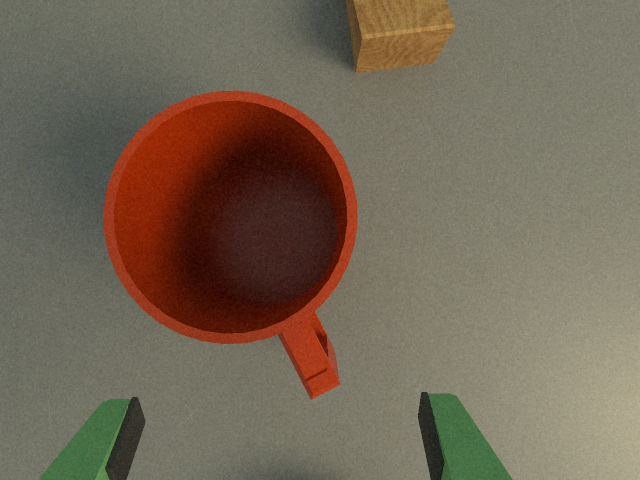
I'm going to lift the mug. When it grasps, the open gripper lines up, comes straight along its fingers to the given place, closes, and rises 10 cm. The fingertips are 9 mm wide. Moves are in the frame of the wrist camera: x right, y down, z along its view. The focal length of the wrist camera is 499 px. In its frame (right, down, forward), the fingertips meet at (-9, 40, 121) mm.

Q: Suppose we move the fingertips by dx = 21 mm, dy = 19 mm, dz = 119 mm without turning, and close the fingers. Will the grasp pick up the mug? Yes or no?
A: No

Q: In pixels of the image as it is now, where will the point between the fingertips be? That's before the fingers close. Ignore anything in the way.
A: (344, 364)

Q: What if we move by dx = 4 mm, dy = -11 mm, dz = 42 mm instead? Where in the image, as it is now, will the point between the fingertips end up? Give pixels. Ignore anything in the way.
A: (304, 329)

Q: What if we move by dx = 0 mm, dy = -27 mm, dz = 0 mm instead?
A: (280, 295)
